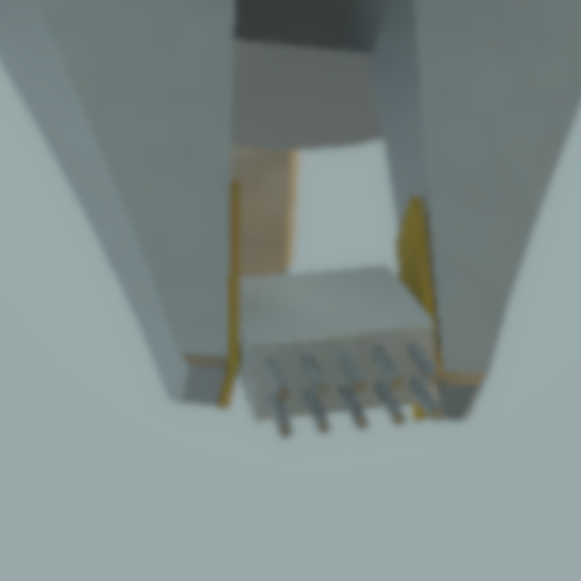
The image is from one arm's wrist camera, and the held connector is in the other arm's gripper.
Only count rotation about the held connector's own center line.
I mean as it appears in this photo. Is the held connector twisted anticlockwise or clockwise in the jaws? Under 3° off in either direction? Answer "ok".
anticlockwise
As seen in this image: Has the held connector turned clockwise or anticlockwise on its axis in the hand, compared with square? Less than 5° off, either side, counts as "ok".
anticlockwise
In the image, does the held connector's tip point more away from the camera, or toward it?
toward
